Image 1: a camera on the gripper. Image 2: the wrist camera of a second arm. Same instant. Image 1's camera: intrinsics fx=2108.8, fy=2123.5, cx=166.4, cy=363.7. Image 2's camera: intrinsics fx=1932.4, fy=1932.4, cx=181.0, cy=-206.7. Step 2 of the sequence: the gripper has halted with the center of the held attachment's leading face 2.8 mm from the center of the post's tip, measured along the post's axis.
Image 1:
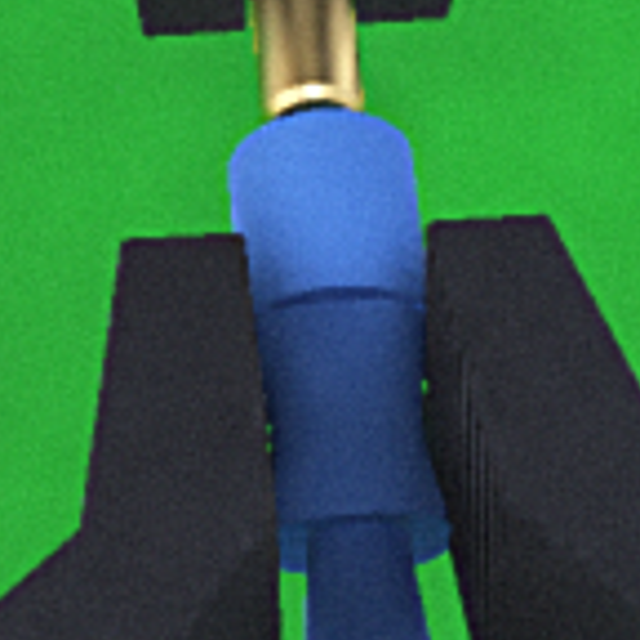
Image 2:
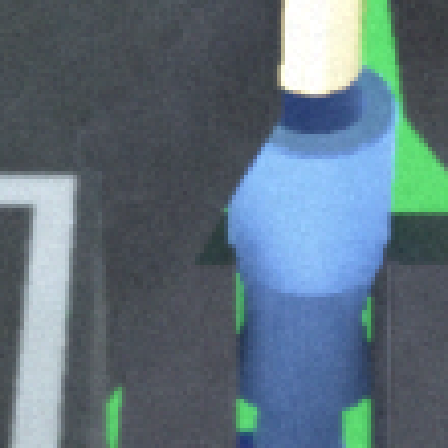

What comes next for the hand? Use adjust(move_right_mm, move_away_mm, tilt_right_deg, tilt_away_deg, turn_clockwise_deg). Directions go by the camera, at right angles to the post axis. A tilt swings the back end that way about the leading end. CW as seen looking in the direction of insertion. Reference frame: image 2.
adjust(-0.1, 0.0, 0, 0, 0)
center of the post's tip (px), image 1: [313, 125]
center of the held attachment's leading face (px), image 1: [319, 161]
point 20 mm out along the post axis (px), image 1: [340, 400]
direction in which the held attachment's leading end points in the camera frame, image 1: [-0.05, -0.87, 0.49]
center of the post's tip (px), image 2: [312, 67]
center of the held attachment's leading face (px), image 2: [313, 100]
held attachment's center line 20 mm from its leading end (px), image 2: [304, 311]
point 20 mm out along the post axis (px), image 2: [303, 284]
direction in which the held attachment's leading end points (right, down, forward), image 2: [0.00, -0.86, -0.50]
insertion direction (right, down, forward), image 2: [0.00, -0.87, -0.50]
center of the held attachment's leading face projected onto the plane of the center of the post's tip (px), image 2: [314, 67]
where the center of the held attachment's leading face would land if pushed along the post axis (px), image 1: [315, 124]
